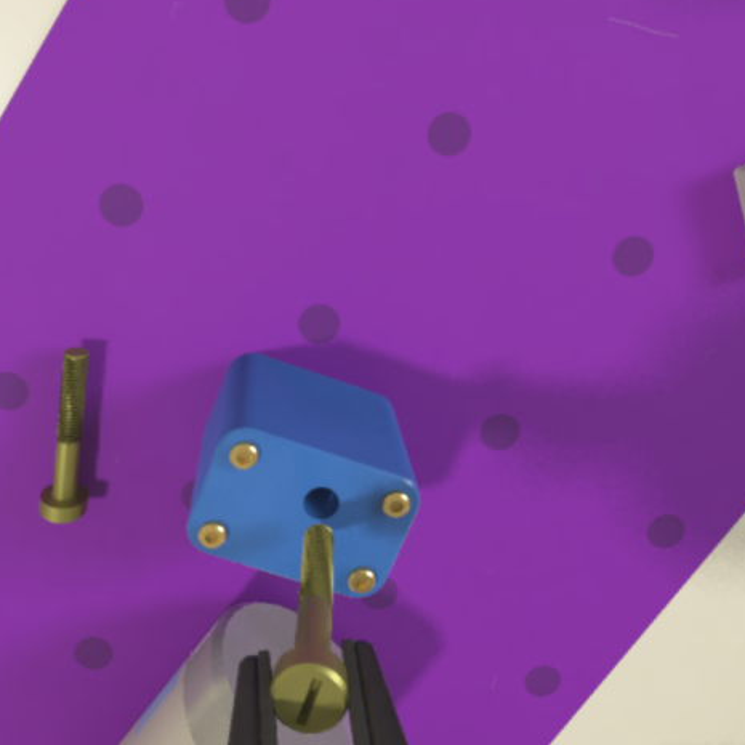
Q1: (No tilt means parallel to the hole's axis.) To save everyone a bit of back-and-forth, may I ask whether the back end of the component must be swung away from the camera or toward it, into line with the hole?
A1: Away

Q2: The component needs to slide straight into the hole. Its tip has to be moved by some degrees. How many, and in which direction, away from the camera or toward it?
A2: 5 degrees, toward the camera.

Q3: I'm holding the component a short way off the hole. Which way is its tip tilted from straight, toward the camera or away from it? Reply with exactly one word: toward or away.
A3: away

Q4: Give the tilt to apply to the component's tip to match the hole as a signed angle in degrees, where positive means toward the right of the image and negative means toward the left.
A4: -5°

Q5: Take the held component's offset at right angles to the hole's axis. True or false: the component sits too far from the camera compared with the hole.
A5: True

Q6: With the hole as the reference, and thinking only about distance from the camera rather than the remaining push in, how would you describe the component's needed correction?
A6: Closer to the camera

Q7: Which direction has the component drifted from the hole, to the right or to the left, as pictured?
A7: It has drifted to the left.
